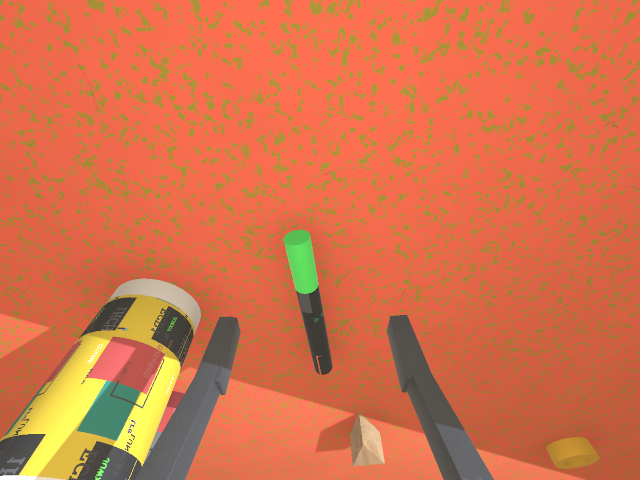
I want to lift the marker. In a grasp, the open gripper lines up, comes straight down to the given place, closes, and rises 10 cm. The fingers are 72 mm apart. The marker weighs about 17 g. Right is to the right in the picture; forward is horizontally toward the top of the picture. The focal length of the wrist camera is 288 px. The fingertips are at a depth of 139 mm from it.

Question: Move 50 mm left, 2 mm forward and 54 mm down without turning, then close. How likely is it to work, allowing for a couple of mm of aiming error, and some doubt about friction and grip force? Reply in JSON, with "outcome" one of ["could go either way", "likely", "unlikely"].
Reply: {"outcome": "unlikely"}

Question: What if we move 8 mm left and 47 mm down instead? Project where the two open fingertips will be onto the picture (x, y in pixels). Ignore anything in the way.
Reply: [241, 261] and [358, 260]

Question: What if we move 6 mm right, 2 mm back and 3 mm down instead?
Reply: [254, 321] and [398, 320]

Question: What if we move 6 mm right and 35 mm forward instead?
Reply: [239, 270] and [413, 269]

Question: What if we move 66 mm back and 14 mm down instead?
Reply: [260, 371] and [369, 370]
